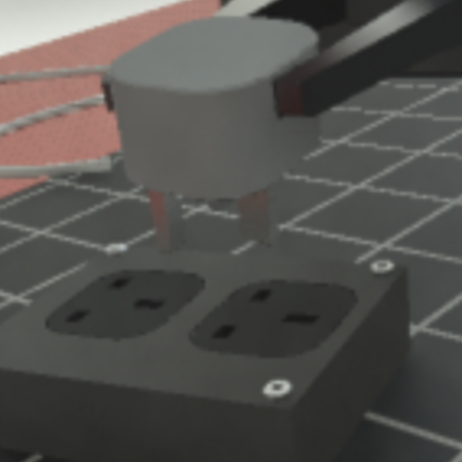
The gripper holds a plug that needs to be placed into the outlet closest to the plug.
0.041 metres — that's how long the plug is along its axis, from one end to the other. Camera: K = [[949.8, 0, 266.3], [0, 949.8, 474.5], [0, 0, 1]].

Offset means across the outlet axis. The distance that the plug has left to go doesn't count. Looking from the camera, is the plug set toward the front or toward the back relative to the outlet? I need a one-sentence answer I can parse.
It is set toward the front.
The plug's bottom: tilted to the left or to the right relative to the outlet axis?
left
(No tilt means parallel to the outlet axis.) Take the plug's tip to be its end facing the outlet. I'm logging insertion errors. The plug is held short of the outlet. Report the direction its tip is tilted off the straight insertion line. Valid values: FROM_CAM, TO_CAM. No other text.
FROM_CAM
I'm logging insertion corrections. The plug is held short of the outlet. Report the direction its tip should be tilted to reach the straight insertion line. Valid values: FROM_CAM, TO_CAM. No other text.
TO_CAM
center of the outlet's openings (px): (275, 316)
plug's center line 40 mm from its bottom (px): (215, 55)
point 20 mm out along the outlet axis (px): (265, 243)
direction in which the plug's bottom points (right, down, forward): [0.07, 0.74, 0.66]
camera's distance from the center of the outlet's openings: 25.3 cm
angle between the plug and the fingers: 94 deg
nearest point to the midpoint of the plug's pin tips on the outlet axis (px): (260, 208)
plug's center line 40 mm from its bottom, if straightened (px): (204, 50)
